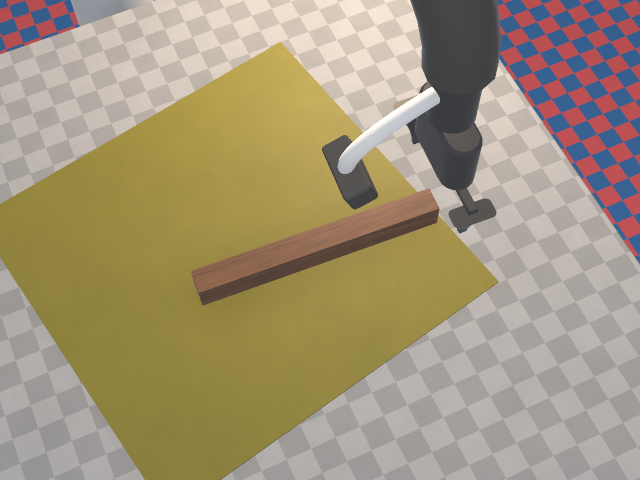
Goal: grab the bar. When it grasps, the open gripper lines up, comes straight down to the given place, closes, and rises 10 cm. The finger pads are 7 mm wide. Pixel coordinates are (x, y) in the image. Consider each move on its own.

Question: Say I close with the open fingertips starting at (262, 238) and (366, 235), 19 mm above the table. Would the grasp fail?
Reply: Yes

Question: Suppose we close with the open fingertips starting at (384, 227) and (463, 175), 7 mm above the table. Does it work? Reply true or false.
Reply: false

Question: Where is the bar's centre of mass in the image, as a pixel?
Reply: (317, 246)

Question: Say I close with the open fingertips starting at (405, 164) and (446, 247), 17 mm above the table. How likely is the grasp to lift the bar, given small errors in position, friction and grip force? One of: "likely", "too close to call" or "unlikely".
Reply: likely

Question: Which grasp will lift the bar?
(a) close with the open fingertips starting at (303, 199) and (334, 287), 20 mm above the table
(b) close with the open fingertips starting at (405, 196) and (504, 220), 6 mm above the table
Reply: (a)

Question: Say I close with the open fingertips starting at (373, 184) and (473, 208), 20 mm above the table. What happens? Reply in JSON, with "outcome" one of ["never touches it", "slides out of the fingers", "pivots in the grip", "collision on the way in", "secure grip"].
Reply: {"outcome": "slides out of the fingers"}

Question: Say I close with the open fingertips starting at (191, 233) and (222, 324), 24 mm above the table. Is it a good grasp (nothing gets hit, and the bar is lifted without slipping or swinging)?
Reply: Yes

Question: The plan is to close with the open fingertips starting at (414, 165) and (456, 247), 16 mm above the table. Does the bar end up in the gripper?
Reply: Yes.

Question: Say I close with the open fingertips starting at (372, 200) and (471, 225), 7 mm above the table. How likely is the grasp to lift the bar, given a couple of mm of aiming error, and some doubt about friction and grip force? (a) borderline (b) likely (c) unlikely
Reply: a

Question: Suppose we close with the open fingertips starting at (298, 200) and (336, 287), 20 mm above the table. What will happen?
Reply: It's held firmly, and lifts cleanly.

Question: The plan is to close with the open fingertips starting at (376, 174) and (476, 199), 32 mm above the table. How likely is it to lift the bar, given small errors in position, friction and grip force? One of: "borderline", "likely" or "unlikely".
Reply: unlikely
